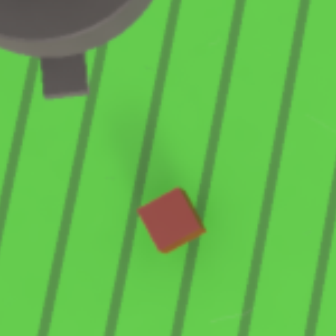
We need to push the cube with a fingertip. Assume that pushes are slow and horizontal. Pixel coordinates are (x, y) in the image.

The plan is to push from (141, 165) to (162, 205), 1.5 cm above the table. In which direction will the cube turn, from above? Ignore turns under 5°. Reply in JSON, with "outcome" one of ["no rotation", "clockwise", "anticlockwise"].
{"outcome": "no rotation"}
